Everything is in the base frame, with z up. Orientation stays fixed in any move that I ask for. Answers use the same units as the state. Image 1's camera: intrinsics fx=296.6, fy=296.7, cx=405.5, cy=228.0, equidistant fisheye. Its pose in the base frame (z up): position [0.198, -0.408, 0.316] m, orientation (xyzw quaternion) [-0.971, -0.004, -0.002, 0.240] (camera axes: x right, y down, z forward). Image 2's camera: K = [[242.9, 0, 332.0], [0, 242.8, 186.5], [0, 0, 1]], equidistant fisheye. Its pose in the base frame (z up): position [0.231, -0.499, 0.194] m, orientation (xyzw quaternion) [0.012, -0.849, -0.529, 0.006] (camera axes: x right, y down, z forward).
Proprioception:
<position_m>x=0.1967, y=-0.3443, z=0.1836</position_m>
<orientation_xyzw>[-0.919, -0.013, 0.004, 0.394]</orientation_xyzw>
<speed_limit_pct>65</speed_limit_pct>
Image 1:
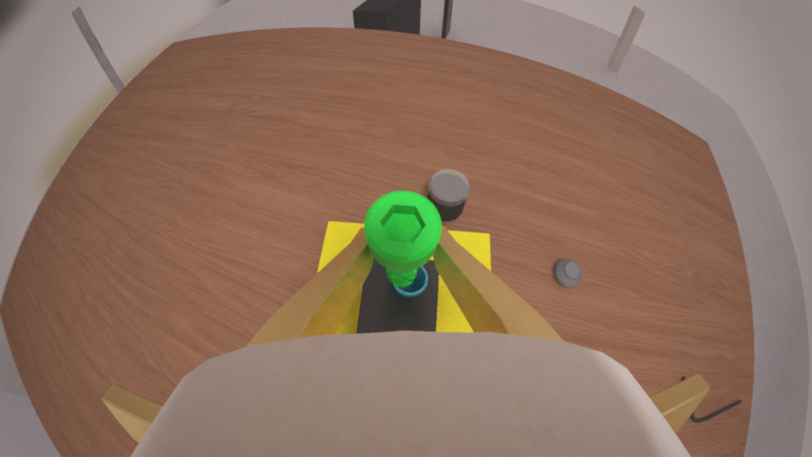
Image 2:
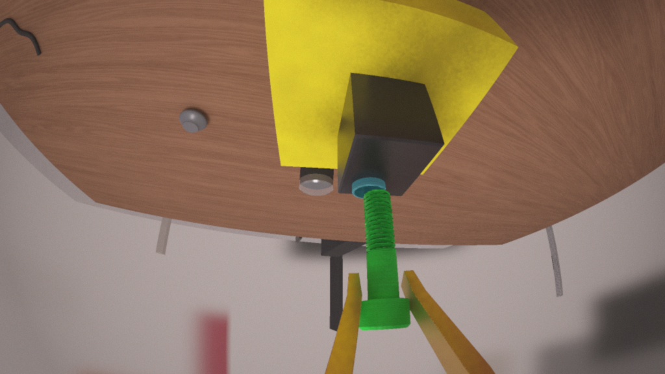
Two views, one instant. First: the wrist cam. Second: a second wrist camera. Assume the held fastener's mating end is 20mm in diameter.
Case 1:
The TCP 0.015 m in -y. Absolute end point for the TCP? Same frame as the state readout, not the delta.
x=0.1967, y=-0.3593, z=0.1836
